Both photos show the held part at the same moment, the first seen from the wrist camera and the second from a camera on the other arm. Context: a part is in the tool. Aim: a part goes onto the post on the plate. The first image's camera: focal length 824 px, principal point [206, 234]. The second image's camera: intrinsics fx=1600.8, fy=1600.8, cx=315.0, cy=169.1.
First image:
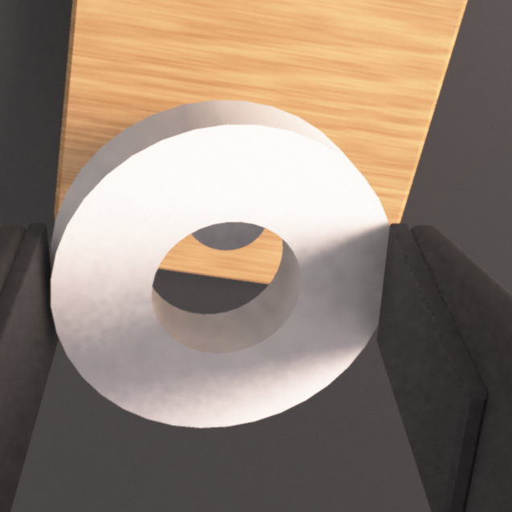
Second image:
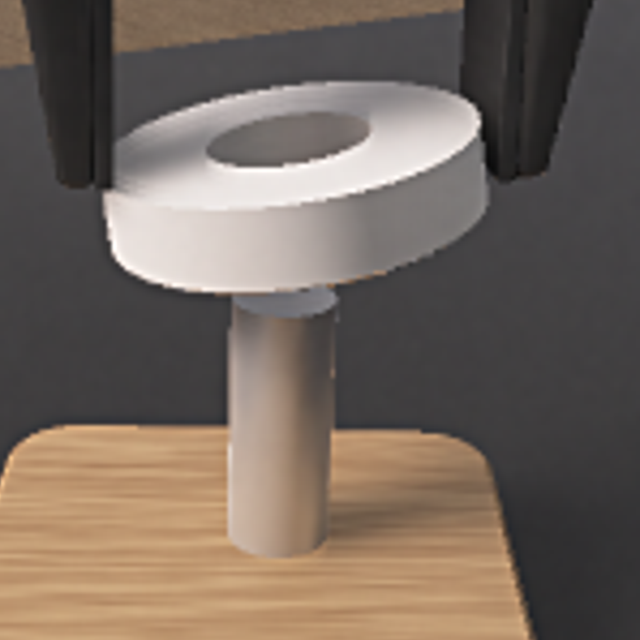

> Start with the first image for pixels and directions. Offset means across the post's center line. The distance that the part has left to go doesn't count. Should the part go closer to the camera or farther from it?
Closer

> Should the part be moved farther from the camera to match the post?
No

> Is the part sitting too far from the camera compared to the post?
Yes

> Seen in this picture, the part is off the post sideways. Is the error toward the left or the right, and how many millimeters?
Toward the left, 1.9 mm

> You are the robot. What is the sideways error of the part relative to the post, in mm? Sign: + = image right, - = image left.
-1.9 mm

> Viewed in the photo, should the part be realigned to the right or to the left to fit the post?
Right

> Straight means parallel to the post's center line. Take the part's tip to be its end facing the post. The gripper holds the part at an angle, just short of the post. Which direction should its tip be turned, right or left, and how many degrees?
Right, 10 degrees

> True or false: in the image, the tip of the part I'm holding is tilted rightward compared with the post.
False

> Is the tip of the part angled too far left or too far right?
Too far left
